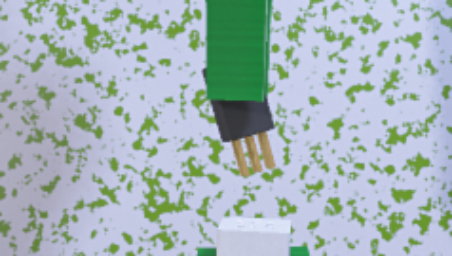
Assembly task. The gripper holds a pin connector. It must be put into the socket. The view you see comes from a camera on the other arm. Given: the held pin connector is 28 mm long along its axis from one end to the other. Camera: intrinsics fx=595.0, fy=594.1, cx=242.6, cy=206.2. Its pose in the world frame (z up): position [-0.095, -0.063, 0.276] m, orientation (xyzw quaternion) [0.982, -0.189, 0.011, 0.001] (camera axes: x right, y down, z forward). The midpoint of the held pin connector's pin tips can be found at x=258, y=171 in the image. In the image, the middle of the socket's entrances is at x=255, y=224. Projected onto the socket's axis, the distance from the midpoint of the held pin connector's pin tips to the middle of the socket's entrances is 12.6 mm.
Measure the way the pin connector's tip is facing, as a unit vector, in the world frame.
[-0.10, -0.98, -0.15]
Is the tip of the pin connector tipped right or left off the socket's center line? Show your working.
Tip at x=258, y=171
10 mm back along its center line: x=247, y=132
If it were straight, that would be at x=259, y=131
The difference has a component of 12.1 px left
At about 4.1 px/mm, that's 12.1 / 4.1 = 3.0 mm
Its back end leans asin(3.0 / 10) = 17° that way, so its tip points right
Final answer: right
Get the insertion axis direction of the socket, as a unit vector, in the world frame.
[-0.39, -0.90, -0.21]
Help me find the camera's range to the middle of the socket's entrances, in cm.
14.7 cm
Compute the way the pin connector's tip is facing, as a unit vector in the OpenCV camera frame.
[0.27, 0.95, 0.16]
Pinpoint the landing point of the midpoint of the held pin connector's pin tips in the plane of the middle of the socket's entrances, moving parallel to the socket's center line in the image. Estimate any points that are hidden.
x=256, y=221
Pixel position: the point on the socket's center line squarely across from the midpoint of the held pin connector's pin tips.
x=257, y=173
